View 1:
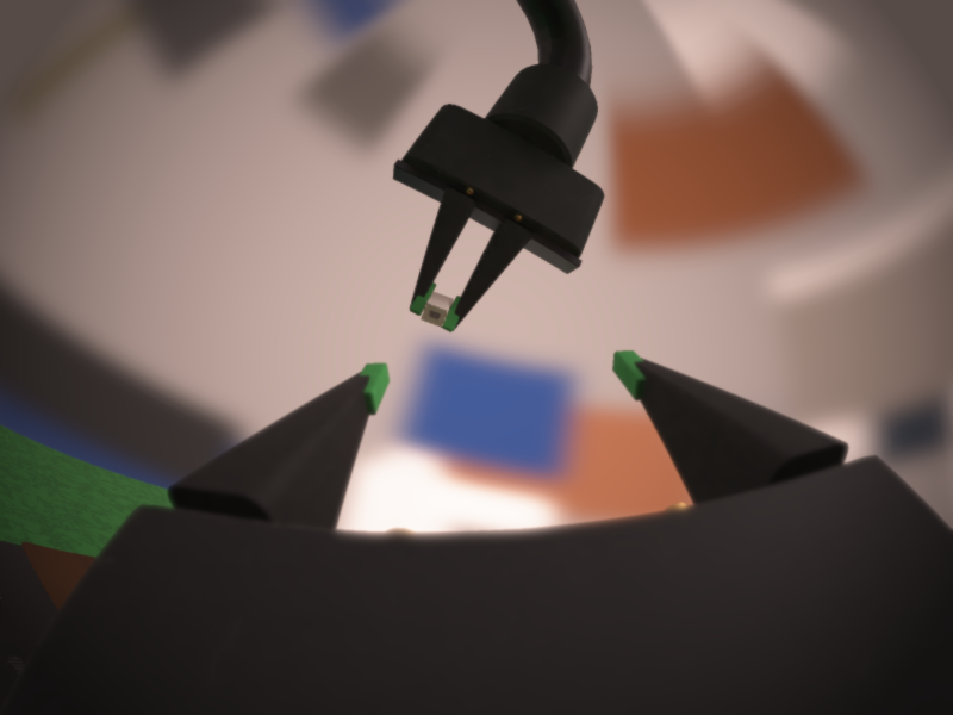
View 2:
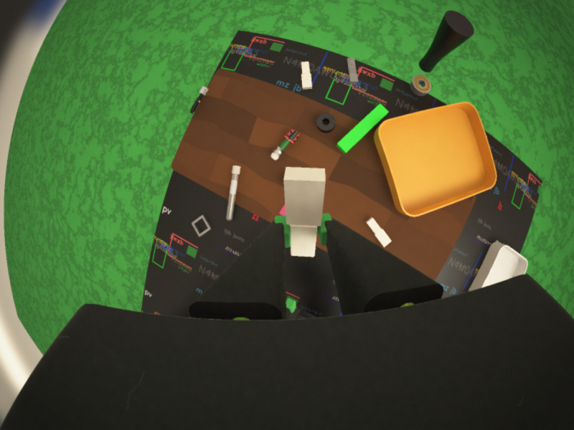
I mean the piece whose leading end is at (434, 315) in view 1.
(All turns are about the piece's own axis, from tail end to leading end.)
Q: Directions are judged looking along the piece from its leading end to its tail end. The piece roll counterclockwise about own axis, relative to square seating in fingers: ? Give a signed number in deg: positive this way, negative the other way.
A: 7
